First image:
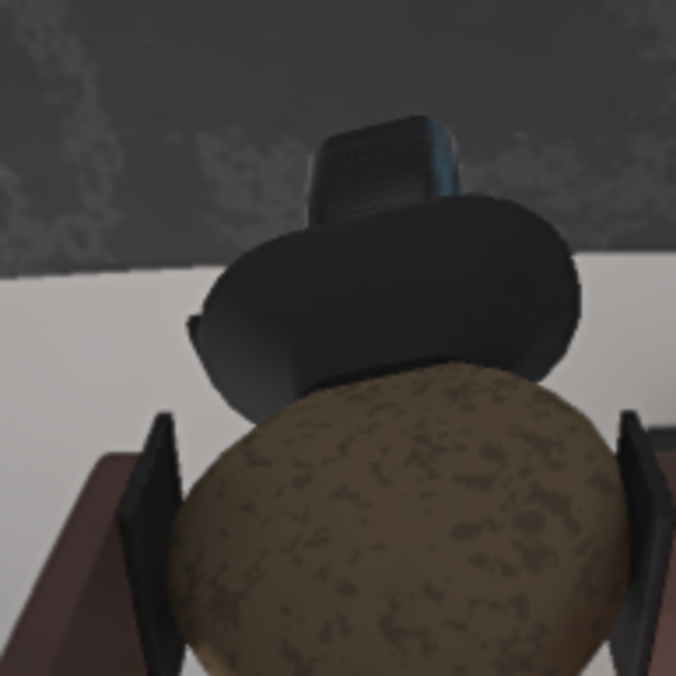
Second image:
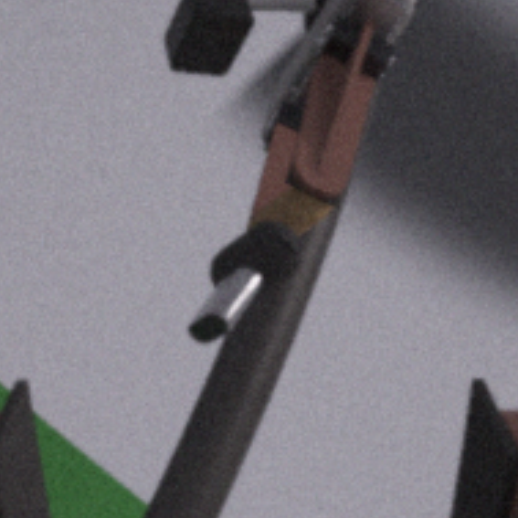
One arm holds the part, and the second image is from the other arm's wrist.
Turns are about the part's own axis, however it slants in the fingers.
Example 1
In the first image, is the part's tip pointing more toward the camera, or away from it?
away
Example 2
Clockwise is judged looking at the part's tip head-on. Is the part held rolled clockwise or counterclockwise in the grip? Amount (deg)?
clockwise, 14°
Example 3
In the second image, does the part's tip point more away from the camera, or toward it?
toward
